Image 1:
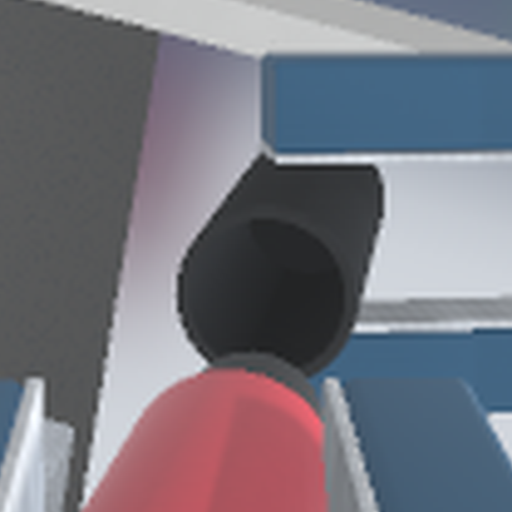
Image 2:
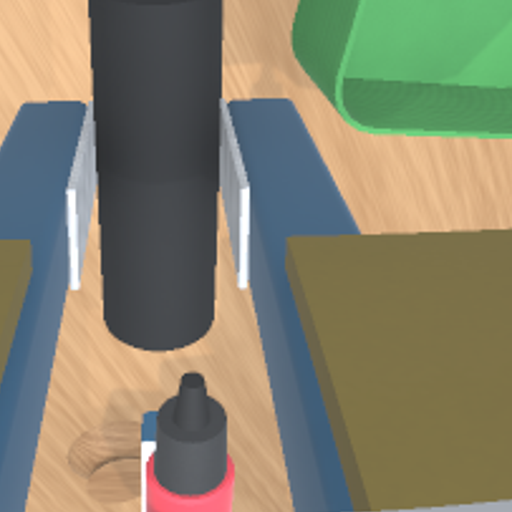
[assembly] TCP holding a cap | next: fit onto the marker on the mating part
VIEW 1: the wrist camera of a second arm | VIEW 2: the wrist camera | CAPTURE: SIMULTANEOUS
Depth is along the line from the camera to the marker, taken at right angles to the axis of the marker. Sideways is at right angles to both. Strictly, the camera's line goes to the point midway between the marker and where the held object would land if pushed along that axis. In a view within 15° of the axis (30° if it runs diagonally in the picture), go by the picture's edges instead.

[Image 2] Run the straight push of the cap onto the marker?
Not yet. Move the cap 5 mm to the right and 1 mm toward the viewer. Then slide it straight on.
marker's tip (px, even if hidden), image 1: (263, 393)
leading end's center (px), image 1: (267, 297)
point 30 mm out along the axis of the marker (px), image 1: (298, 304)
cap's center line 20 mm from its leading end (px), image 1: (290, 249)
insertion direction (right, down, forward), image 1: [-0.23, 0.25, -0.94]
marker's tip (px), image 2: (192, 380)
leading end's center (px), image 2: (159, 315)
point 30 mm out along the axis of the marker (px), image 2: (196, 204)
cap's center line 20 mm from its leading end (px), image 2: (158, 190)
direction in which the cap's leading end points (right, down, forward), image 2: [0.03, 0.88, 0.48]
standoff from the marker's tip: 11 mm
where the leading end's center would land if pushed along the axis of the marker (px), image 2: (159, 375)
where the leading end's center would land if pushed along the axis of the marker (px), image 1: (250, 330)
